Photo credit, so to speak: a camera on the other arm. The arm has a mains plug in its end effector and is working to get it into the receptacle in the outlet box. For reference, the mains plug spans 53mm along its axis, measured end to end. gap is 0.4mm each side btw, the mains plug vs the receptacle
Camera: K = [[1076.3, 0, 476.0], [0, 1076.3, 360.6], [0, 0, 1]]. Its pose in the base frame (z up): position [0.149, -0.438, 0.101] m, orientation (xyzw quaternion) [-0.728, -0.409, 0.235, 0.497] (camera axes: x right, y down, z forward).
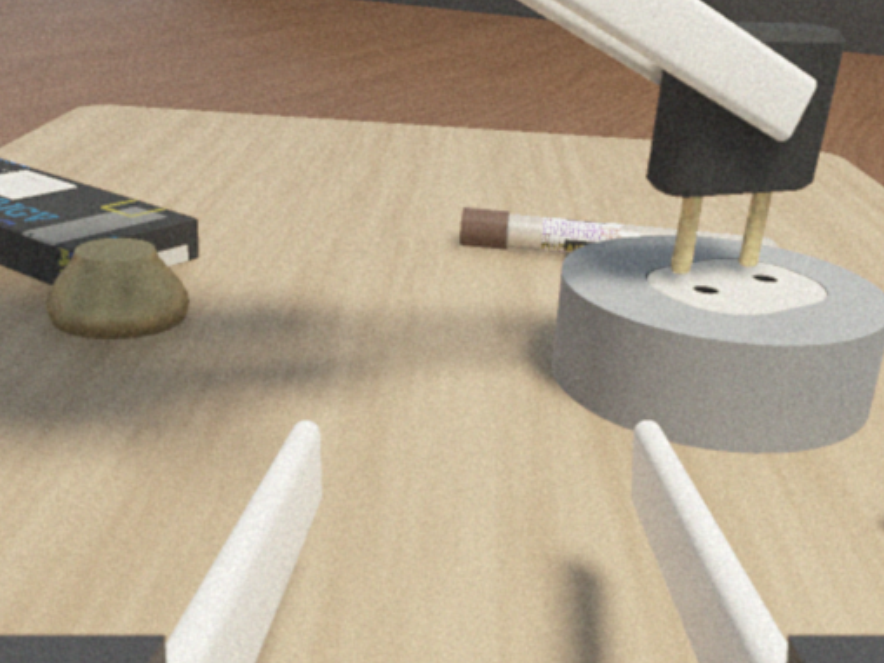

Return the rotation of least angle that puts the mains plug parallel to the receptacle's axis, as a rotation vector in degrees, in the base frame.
[0, -2, 0]

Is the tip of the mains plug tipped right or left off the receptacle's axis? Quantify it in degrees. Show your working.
Tip at (714, 268)
50 mm back along its center line: (758, 40)
If it were straight, that would be at (750, 39)
The difference has a component of 7.7 px right
At about 4.95 px/mm, that's 7.7 / 4.95 = 1.6 mm
Its top leans asin(1.6 / 50) = 2° that way, so its tip points left
So: left, 2°

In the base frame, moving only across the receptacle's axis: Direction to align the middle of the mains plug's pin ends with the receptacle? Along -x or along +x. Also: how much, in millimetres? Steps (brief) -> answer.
Move right ≈ 5.4 mm, along [0.75, 0.66, 0.00]
Move farther from the camera ≈ -0.7 mm, along [-0.66, 0.75, 0.00]
x: 5.4 × 0.75 + -0.7 × -0.66 = 4.5 mm
So: +x, 4.5 mm

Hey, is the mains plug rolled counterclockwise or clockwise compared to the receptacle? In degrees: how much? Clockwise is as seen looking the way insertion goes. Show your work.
Across its tip, its midline runs from (672, 272) to (754, 264)
Matched to the receptacle, that would run from (676, 274) to (749, 261)
So it's rolled about 8° clockwise
So: clockwise, 8°

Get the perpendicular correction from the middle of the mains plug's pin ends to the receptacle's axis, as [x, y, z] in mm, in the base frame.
[4.5, 3.1, 0.0]
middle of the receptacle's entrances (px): (736, 284)
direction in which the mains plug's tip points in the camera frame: [-0.09, 0.90, 0.43]
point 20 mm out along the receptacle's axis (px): (750, 197)
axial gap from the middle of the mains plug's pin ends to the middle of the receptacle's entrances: 2.8 mm
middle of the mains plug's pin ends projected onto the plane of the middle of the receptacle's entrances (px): (712, 279)
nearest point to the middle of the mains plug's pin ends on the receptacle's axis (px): (738, 272)
